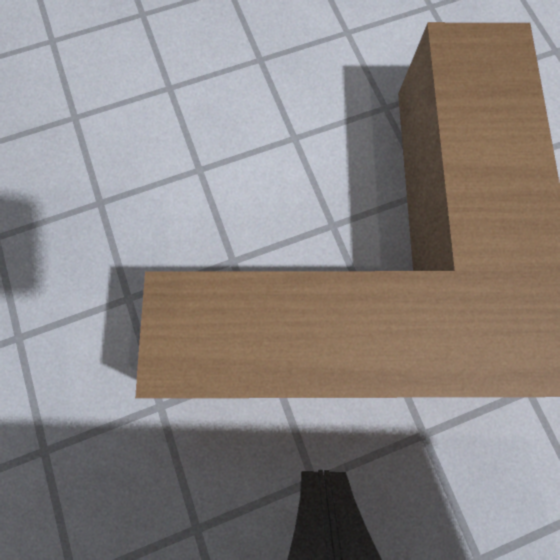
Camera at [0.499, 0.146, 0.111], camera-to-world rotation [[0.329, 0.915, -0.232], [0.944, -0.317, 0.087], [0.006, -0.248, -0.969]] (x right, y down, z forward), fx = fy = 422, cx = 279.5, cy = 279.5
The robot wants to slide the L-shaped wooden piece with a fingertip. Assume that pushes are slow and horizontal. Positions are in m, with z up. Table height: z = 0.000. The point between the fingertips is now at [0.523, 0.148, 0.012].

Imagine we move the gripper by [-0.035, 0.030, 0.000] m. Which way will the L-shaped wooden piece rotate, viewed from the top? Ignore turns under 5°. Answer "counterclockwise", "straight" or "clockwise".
straight
